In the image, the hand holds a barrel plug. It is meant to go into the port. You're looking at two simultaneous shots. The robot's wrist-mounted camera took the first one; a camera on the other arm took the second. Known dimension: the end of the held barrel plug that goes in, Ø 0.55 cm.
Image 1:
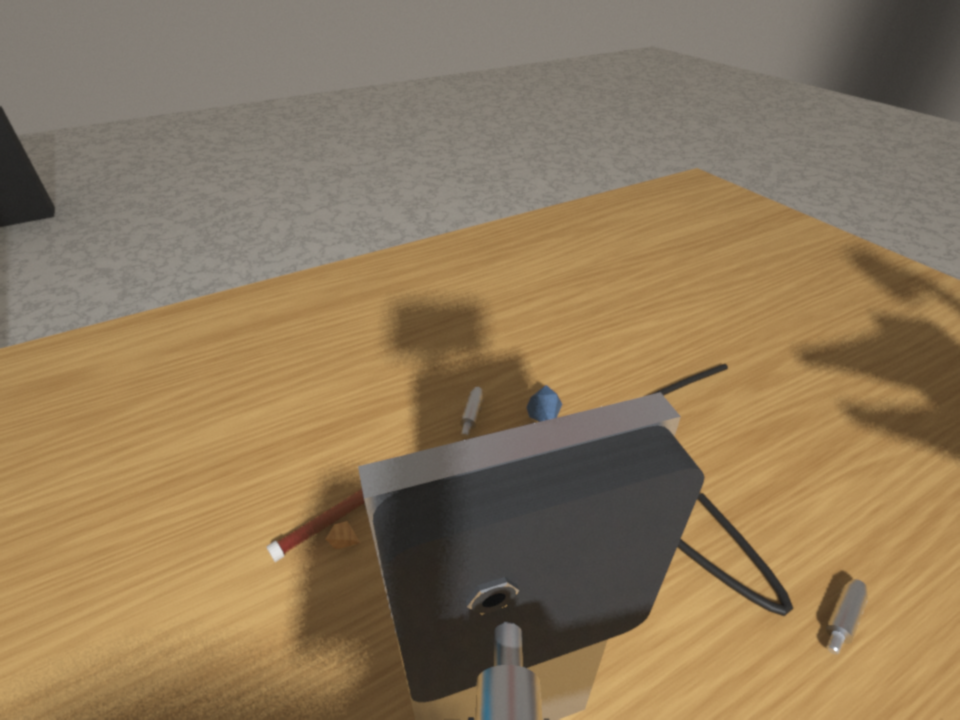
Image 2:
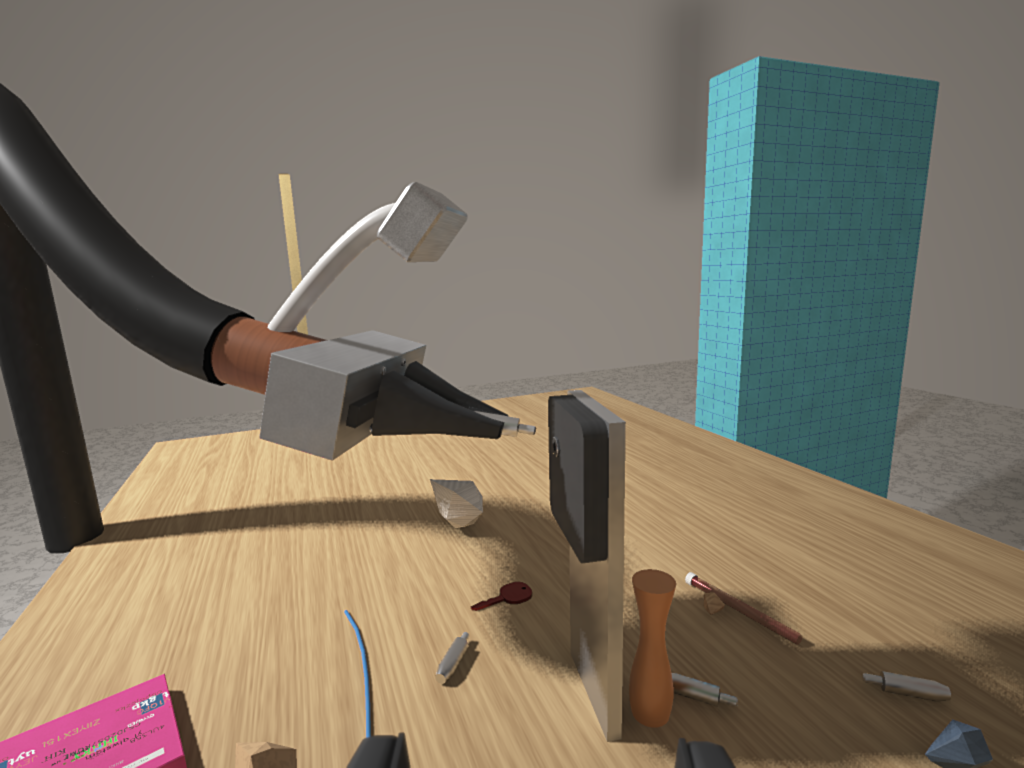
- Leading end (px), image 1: (507, 628)
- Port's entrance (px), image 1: (493, 600)
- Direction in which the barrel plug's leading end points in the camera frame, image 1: [0.03, -0.51, 0.86]
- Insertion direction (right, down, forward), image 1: [-0.31, -0.61, 0.73]
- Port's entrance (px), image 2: (554, 446)
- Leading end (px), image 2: (535, 430)
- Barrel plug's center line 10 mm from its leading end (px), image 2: (519, 428)
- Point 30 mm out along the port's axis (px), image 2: (506, 451)
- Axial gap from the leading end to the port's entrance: 0.0115 m
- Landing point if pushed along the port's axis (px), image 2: (554, 429)
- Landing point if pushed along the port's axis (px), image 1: (489, 577)
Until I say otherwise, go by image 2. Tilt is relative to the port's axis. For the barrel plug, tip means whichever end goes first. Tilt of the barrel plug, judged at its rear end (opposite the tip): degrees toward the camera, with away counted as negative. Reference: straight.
-16.0°
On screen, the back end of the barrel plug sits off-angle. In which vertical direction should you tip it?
Down
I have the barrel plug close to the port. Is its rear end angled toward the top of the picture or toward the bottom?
Top
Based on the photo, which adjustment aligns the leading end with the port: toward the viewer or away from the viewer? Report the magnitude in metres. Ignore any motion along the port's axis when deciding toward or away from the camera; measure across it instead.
0.0025 m away
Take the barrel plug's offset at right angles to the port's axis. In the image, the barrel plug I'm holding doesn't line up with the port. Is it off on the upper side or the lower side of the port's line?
upper
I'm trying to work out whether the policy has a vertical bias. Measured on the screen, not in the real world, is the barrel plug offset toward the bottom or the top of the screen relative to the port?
Top
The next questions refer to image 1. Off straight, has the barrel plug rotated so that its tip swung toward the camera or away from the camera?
Away from the camera
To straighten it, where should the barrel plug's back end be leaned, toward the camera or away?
It should be leaned away from the camera.
